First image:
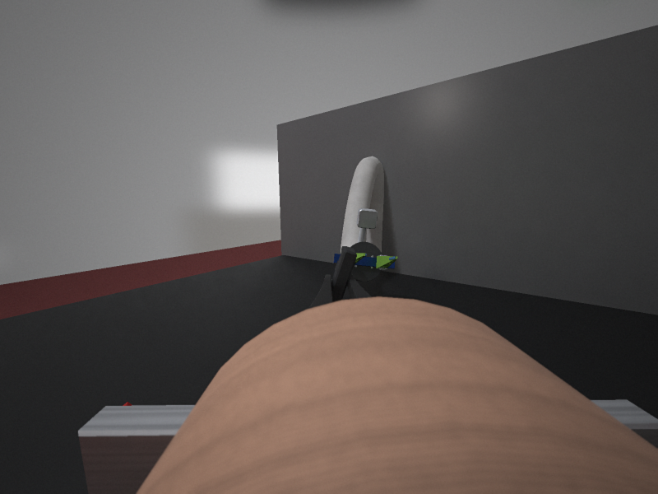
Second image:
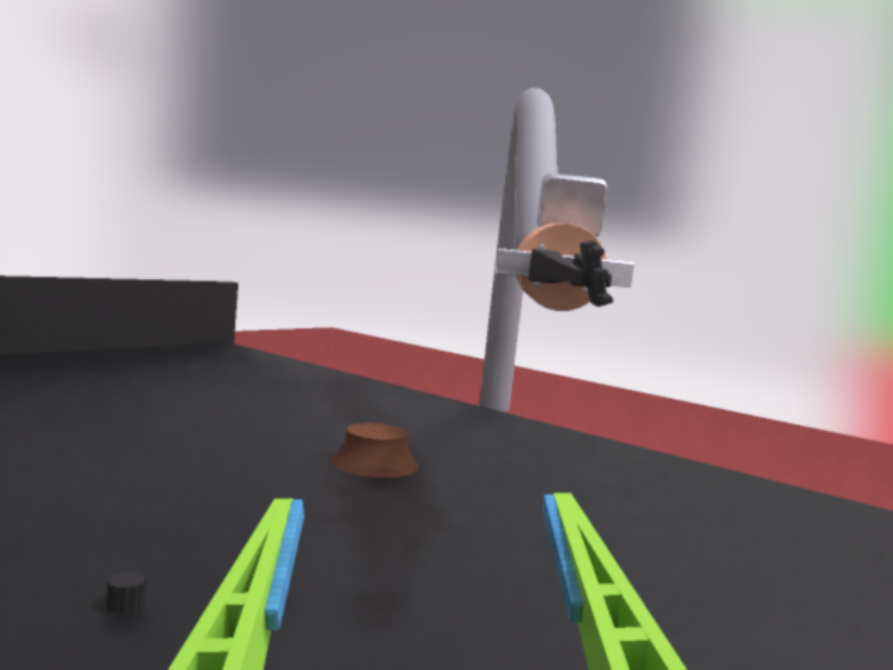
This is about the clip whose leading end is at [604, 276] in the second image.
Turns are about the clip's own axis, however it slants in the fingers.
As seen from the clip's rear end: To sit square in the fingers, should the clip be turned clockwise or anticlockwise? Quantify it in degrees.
Anticlockwise, 18°
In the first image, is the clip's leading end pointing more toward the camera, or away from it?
Away
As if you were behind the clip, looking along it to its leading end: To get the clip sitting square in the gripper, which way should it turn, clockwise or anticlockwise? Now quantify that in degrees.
Anticlockwise, 18°
